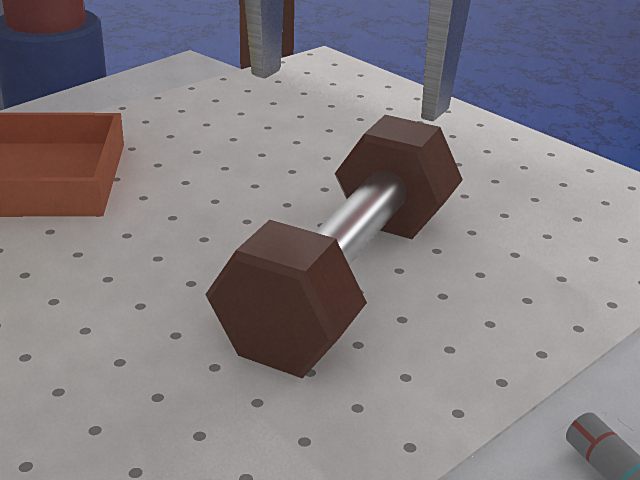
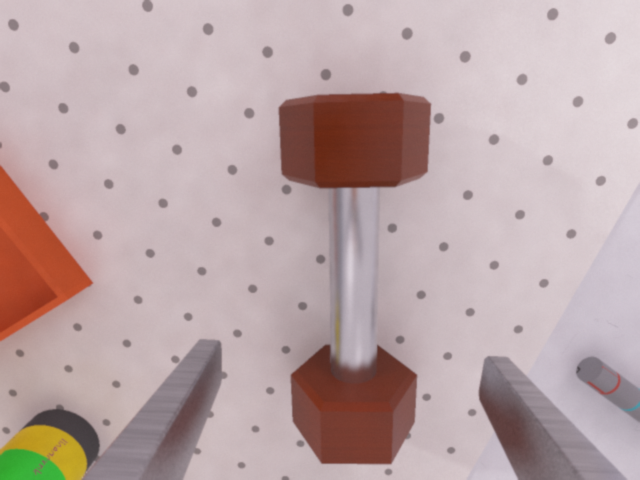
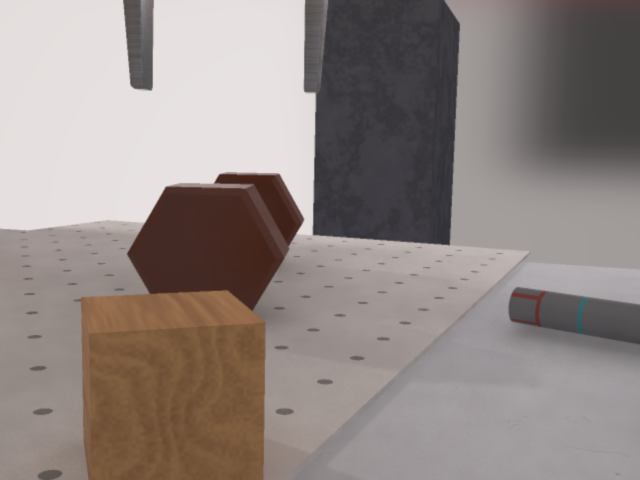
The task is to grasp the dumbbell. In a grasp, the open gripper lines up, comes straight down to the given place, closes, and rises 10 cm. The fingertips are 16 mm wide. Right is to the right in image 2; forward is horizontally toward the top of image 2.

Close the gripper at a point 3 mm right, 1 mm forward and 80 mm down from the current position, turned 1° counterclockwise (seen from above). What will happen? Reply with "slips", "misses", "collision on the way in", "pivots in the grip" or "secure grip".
secure grip
